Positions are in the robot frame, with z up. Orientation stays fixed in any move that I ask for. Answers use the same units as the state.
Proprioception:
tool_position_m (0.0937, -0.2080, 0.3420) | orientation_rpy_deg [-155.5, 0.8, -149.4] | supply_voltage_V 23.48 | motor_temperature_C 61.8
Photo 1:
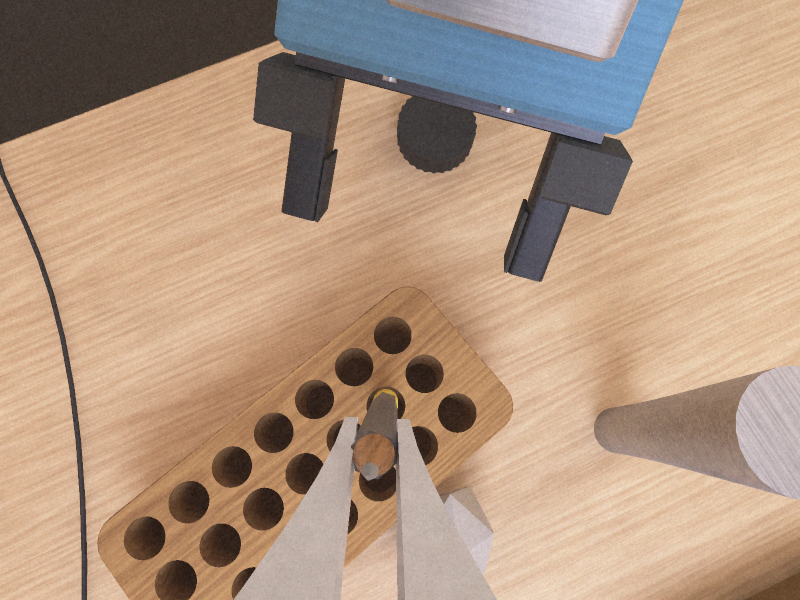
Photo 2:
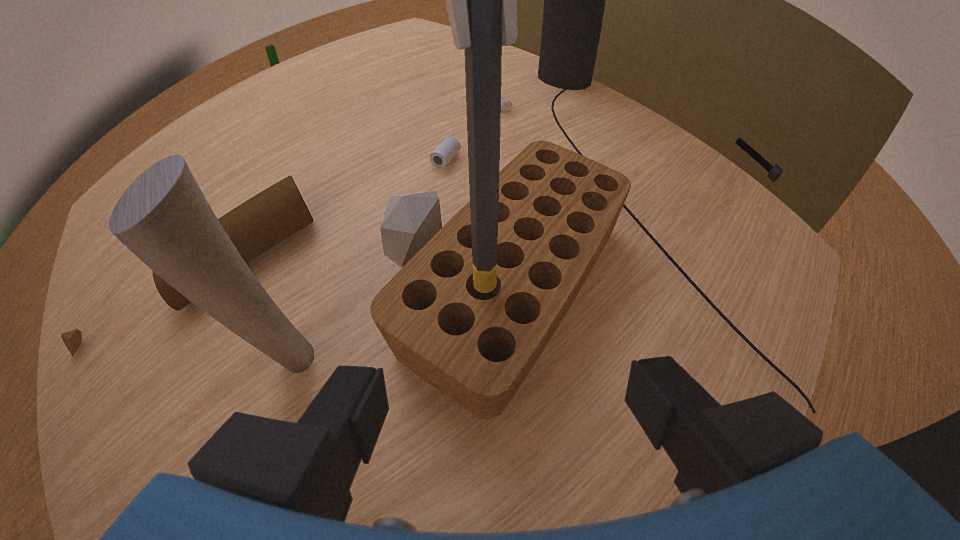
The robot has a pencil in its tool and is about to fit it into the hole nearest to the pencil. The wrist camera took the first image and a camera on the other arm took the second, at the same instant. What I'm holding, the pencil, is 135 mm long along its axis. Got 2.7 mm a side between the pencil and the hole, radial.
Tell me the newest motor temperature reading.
61.8 C

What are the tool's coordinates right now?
(0.0937, -0.2080, 0.3420)
